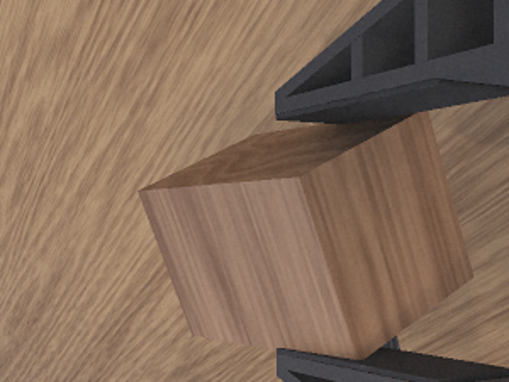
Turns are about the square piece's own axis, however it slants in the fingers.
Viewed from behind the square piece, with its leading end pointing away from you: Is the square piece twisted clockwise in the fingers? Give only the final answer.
no
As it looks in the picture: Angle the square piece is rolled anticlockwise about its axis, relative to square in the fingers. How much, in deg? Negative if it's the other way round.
24
